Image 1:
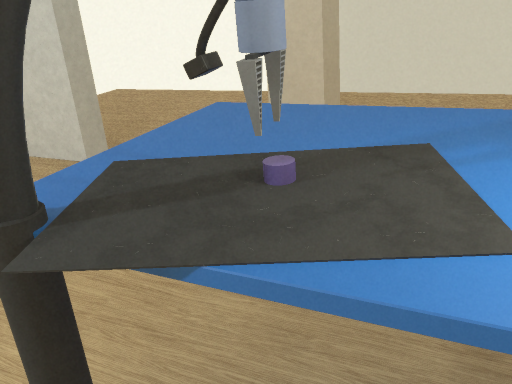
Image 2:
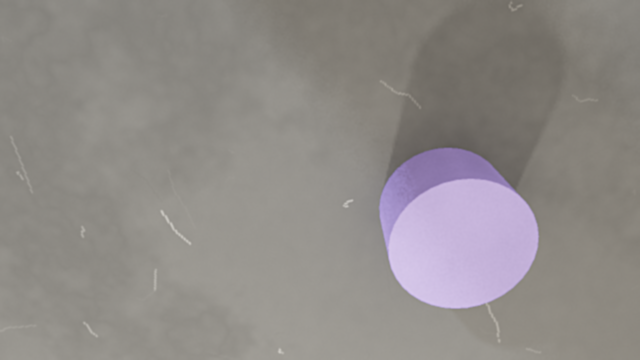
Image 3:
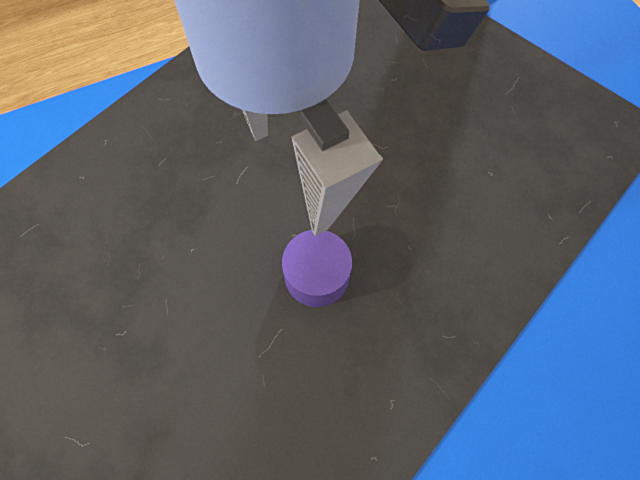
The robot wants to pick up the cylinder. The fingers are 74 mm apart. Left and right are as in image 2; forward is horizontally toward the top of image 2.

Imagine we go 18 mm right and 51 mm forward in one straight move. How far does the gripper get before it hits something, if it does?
All the way
